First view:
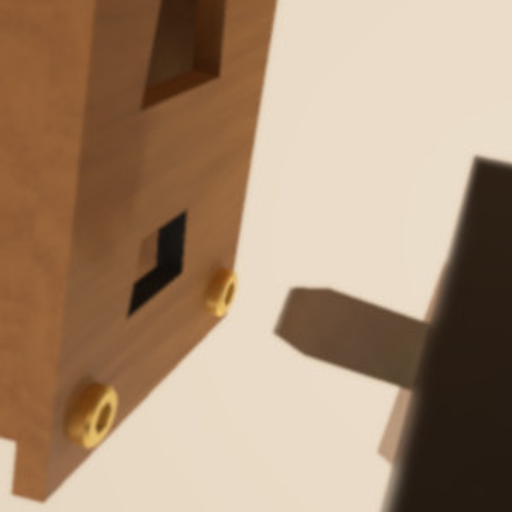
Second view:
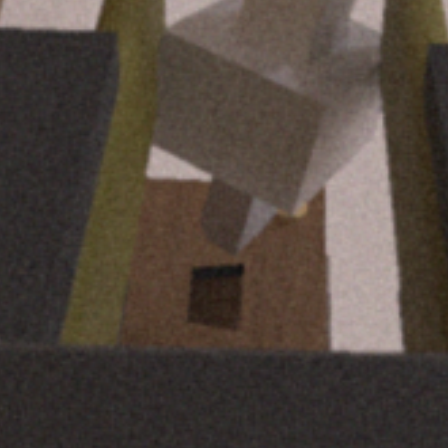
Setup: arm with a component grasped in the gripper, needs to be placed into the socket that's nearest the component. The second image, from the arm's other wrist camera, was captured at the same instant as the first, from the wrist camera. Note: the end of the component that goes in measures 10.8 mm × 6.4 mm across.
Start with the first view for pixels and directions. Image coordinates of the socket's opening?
(160, 259)
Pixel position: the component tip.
(283, 310)
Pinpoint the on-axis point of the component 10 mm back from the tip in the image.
(384, 345)
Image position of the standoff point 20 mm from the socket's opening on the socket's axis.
(370, 315)
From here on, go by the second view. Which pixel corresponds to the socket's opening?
(215, 295)
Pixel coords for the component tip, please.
(232, 235)
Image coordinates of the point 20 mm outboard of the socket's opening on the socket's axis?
(221, 191)
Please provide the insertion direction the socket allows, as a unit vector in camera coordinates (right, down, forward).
[-0.09, 0.82, 0.57]
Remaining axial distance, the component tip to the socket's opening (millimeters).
12 mm
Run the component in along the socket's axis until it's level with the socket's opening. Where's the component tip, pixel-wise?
(228, 296)
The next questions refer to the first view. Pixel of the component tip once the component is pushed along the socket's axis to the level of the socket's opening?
(158, 277)
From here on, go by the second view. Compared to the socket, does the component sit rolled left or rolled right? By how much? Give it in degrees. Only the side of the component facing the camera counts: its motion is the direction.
left, 28 degrees
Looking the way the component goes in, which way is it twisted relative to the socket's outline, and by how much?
Clockwise, 28°
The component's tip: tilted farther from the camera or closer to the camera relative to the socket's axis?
closer
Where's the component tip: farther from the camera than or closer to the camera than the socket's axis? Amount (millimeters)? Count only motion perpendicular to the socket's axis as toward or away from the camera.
0 mm
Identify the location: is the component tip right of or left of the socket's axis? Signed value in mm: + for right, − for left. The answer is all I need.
2
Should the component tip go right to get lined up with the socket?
no
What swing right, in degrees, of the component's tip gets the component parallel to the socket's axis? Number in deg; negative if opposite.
11
